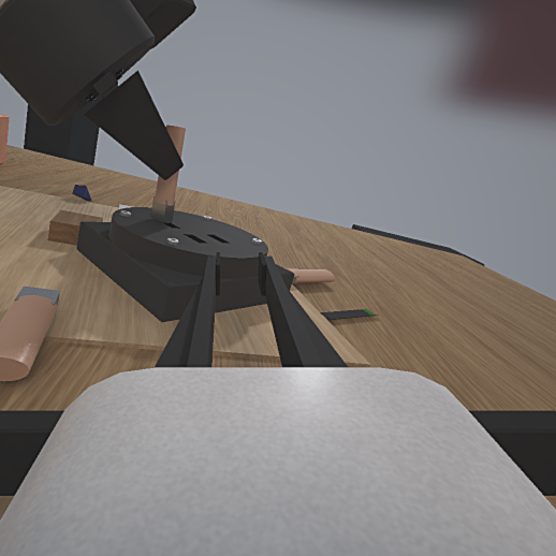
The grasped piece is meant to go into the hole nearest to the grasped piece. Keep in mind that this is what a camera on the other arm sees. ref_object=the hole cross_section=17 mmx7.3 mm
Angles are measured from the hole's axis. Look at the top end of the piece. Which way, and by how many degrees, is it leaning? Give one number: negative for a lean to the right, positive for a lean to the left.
+2°
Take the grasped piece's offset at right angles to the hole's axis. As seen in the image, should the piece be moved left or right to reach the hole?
Right
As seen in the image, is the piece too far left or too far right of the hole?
Too far left
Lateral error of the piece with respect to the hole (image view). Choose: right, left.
Left
